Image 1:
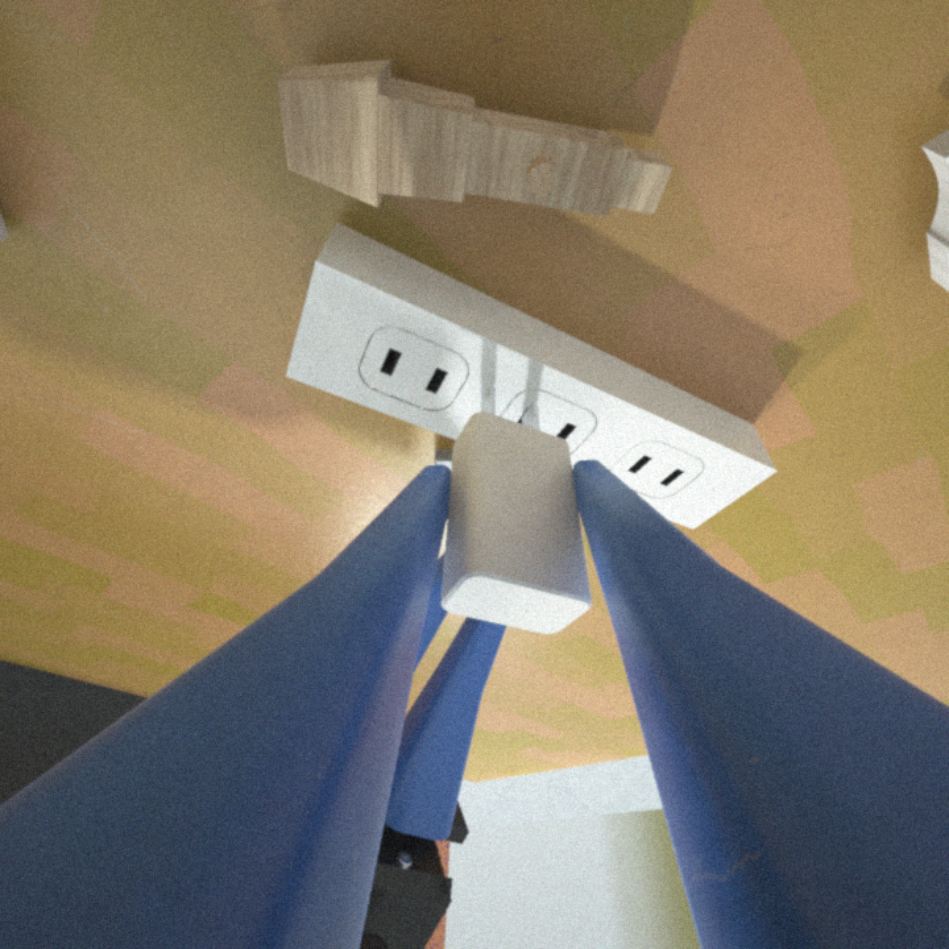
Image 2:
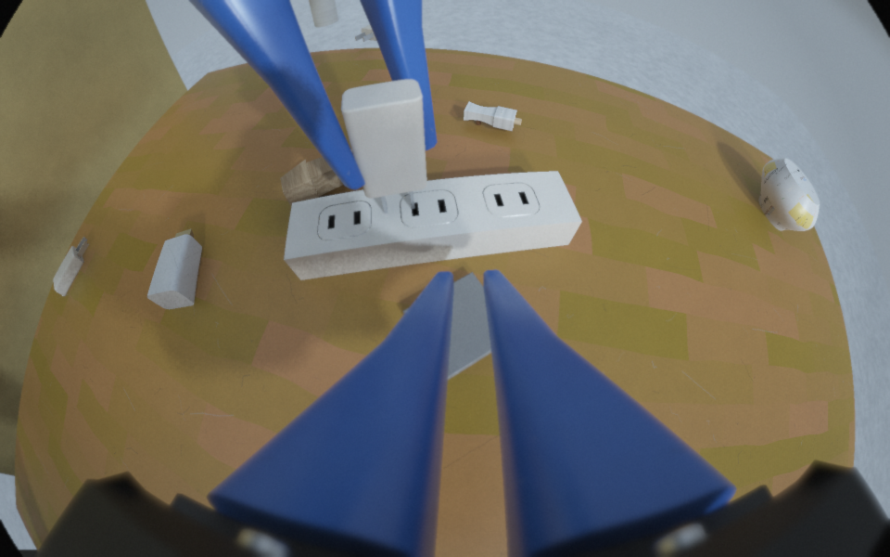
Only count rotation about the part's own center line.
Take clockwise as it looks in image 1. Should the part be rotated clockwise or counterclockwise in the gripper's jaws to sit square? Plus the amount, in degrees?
counterclockwise, 28 deg

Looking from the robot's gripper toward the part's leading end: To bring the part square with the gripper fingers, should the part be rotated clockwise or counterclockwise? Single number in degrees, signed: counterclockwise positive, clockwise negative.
+28
